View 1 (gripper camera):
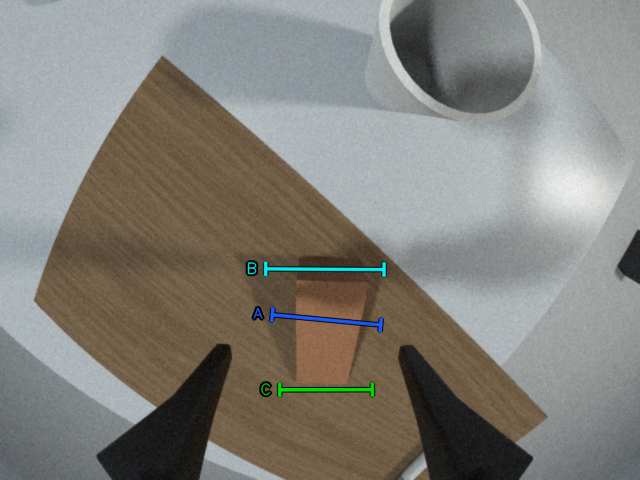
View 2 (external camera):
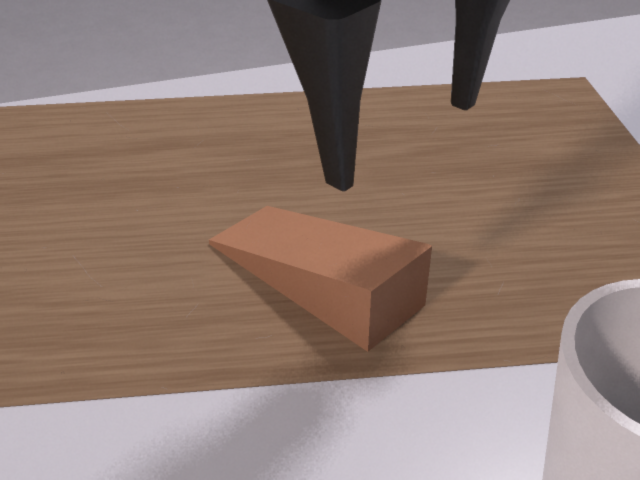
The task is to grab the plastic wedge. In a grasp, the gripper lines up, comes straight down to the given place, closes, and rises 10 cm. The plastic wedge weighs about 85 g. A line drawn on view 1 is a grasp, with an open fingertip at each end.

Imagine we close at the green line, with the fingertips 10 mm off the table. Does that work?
No.
